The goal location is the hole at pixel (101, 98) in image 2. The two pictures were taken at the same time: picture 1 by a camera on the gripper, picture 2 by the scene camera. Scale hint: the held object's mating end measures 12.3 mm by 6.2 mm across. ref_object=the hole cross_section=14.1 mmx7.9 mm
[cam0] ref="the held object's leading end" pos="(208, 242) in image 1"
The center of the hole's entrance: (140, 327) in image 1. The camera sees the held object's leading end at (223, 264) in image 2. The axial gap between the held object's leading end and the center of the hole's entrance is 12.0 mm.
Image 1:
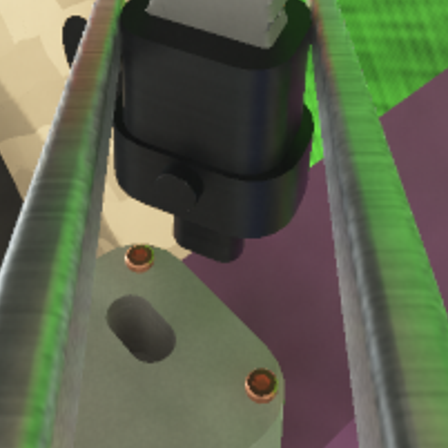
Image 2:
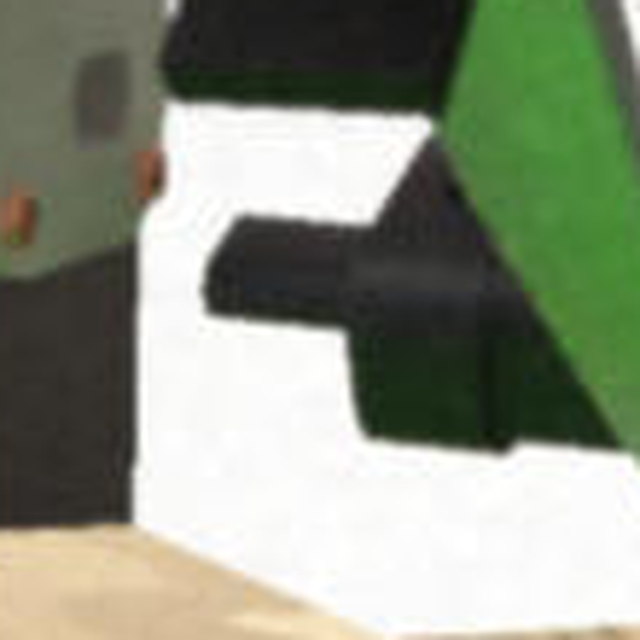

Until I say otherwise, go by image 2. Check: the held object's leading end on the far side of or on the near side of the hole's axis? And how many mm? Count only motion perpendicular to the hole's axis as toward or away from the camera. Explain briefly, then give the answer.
Image 2: tip at (223, 264), hole at (101, 98)
Image 1: tip at (208, 242), hole at (140, 327)
Let g be the gap along the axis, d the offset away from image 2's camera, and s the offset downward in image 2
s ≈ 13.7 mm
In image 2 it looks 11.3 mm out along the axis: 0.93 g + 0.36 d = 11.3
In image 1 it looks 11.8 mm out along the axis: 0.56 g + 0.75 d + 0.36 s = 11.8
Solving: g = 12.1 mm, d = 0.1 mm
Answer: Far side, 0.1 mm
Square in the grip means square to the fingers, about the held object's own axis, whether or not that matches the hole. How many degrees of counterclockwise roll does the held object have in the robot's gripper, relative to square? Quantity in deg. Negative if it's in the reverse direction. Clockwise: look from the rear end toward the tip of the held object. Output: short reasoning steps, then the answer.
Across its tip, its midline runs from (219, 235) to (226, 293)
Square in the fingers, that would run from (215, 245) to (231, 283)
So it's rolled about 24° clockwise
Answer: -24
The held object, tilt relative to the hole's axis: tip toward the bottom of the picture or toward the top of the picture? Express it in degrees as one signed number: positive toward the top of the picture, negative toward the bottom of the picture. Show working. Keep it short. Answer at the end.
Tip at (223, 264)
20 mm back along its center line: (444, 287)
If it were straight, that would be at (445, 279)
The difference has a component of 8.0 px toward the bottom of the picture
At about 11.8 px/mm, that's 8.0 / 11.8 = 0.7 mm
Its rear end leans asin(0.7 / 20) = 2° that way, so its tip points toward the top of the picture
Answer: 2
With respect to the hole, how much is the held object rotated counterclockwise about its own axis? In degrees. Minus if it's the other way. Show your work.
Across its tip, its midline runs from (219, 235) to (226, 293)
Matched to the hole, that would run from (224, 230) to (221, 298)
So it's rolled about 25° counterclockwise
Answer: 25
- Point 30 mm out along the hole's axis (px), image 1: (131, 205)
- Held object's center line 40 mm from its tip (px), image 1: (215, 56)
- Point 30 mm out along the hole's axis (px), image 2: (433, 117)
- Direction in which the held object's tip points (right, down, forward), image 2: [-0.89, -0.12, 0.44]
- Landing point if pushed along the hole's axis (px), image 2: (92, 256)
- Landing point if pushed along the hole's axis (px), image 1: (208, 287)
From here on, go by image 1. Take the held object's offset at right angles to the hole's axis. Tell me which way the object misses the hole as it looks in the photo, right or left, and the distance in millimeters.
Right, 11.8 millimeters
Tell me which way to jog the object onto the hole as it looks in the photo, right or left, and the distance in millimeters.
Left, 11.8 millimeters
